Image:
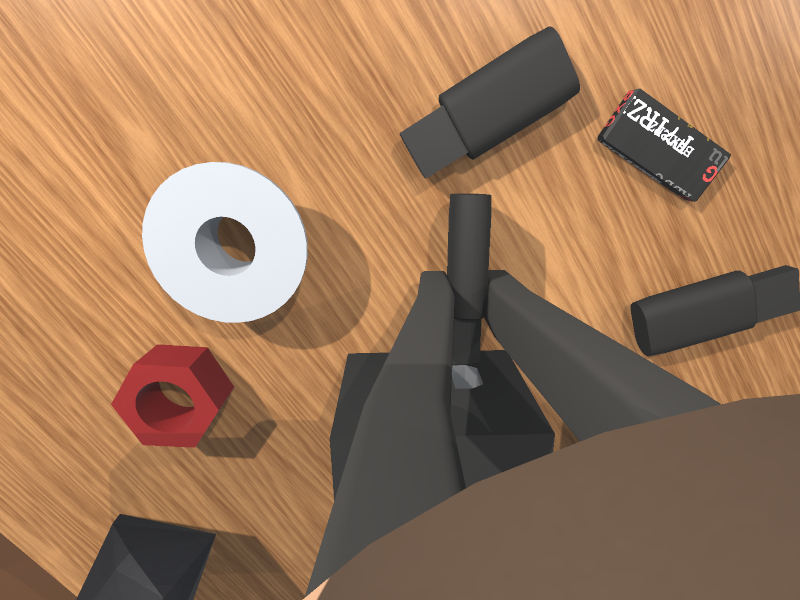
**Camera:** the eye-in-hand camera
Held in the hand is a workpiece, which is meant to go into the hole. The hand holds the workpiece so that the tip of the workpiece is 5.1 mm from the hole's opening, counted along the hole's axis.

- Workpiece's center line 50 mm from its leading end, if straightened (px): [468, 205]
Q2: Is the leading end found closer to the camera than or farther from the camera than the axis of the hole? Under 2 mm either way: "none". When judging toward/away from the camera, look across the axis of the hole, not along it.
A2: Farther
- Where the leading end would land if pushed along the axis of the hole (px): [463, 369]
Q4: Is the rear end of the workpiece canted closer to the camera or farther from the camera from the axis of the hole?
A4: Farther
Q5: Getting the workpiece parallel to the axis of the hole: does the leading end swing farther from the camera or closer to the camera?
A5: Farther
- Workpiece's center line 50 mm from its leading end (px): [469, 204]
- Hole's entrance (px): [466, 376]
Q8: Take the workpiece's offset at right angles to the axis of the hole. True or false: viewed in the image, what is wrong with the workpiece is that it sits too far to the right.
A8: False
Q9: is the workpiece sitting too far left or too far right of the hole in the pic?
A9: too far left
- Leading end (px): [463, 355]
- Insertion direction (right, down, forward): [0.02, 0.95, 0.31]
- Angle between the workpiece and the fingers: 94°
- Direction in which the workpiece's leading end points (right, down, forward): [0.00, 0.97, 0.25]
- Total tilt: 4°
